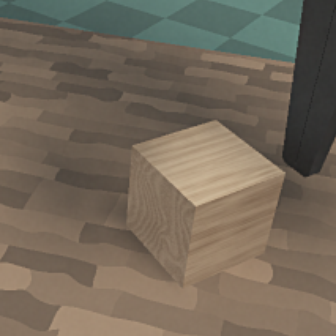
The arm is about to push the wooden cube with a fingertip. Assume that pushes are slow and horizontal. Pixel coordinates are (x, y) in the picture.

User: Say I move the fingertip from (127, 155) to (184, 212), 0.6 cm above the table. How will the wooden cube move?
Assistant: It slides along with almost no turn.
